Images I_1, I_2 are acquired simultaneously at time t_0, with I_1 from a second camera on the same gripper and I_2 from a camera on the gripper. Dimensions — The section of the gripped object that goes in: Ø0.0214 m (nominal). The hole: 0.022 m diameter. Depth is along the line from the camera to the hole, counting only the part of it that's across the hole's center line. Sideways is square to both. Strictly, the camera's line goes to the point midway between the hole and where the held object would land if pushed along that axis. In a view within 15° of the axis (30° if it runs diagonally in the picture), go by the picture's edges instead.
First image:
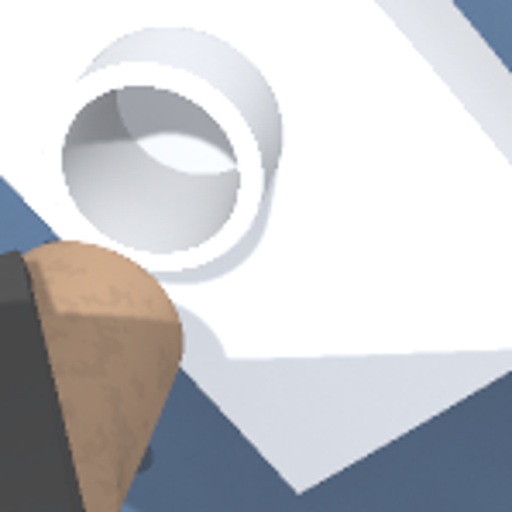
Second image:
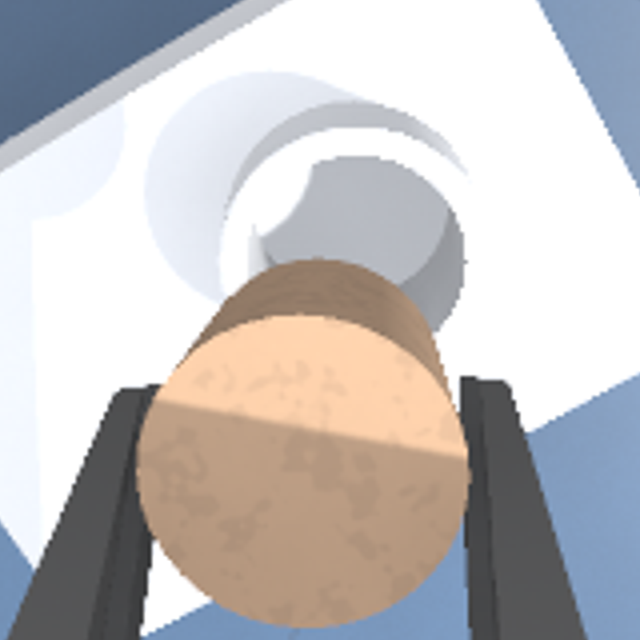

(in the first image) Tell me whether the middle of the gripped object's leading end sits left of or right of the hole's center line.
Right
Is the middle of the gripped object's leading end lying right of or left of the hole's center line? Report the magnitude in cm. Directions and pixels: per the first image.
Right, 0.3 cm
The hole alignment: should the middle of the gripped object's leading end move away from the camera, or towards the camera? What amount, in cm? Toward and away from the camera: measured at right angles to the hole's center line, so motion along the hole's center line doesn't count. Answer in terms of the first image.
Towards, 0.2 cm
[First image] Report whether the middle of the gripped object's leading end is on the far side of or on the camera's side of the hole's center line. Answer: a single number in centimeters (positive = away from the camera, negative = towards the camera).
0.2
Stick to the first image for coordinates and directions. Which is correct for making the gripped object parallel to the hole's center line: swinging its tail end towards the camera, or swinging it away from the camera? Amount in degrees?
Towards, 5°
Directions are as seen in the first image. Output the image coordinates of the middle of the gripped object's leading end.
[90, 325]
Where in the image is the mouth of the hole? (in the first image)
[149, 172]
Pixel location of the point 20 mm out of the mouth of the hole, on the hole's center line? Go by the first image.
[100, 249]
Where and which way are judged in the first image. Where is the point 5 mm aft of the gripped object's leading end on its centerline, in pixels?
[72, 353]
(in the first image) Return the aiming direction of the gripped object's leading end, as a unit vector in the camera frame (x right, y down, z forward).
[0.41, -0.54, 0.73]
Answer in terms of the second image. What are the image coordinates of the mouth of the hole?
[356, 263]
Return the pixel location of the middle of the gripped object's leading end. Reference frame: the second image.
[319, 377]
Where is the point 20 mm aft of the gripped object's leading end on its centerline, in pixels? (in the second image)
[305, 459]
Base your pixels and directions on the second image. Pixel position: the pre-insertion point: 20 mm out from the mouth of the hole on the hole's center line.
[361, 327]
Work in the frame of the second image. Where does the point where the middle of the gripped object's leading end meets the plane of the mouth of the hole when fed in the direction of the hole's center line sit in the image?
[318, 272]
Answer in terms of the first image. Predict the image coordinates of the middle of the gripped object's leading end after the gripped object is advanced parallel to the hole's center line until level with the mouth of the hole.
[164, 199]
